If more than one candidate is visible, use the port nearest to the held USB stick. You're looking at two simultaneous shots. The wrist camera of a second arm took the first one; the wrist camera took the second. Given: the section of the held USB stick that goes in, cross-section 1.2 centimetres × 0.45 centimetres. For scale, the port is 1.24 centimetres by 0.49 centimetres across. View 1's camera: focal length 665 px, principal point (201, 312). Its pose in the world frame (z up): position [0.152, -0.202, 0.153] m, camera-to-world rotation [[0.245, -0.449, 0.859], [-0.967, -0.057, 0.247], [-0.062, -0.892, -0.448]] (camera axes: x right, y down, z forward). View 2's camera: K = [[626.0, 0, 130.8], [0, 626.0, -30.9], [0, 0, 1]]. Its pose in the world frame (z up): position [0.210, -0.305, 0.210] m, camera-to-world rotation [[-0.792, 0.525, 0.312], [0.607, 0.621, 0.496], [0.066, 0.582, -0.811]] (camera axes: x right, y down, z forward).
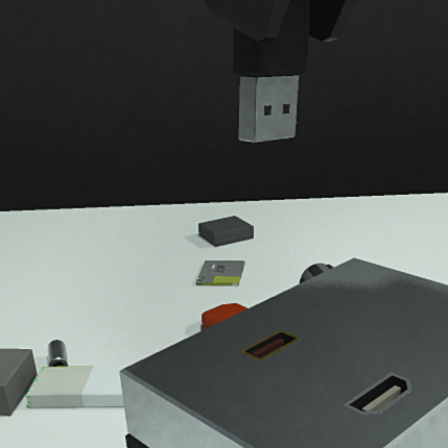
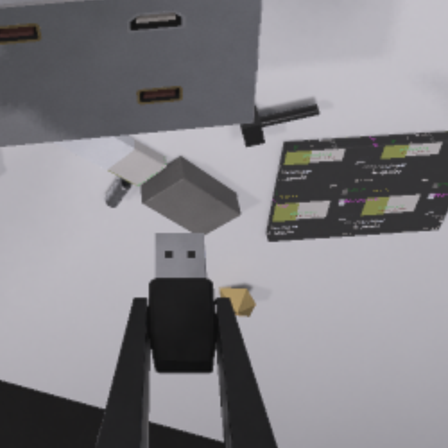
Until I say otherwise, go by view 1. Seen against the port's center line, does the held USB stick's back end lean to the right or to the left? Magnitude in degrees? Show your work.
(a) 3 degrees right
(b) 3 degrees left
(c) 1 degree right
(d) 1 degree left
Leading end at (267, 138)
10 mm back along its center line: (269, 85)
If it were straight, that would be at (266, 86)
The difference has a component of 3.3 px to the right
At about 5.23 px/mm, that's 3.3 / 5.23 = 0.6 mm
Its back end leans asin(0.6 / 10) = 3° that way, so its leading end points to the left
So: a
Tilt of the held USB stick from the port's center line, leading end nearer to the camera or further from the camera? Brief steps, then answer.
If it were straight, the held USB stick would be seen about 78° from end-on
It's seen about 82° from end-on
Its back end leans 82 - 78 = 4° further from the camera, so its leading end points nearer to the camera
So: Nearer
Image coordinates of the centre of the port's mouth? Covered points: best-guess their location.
(270, 344)
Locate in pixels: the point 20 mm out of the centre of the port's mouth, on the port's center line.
(269, 264)
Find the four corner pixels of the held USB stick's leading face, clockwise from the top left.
(237, 140), (279, 134), (295, 137), (254, 142)
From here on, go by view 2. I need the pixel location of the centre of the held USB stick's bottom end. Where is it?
(179, 237)
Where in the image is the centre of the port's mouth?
(159, 95)
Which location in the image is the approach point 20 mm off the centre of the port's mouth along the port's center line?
(167, 147)
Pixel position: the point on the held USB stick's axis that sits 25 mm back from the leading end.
(183, 345)
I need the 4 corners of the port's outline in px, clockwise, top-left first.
(139, 91), (179, 87), (180, 98), (140, 102)
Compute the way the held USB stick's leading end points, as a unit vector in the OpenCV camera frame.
[0.03, -0.59, 0.80]
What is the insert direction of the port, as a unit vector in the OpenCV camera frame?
[-0.07, -0.58, 0.81]
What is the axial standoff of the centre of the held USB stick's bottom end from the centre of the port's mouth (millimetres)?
47.2 mm
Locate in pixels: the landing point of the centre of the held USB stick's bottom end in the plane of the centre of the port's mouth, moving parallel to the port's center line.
(159, 95)
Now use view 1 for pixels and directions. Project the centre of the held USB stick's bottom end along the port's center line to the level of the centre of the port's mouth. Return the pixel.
(270, 344)
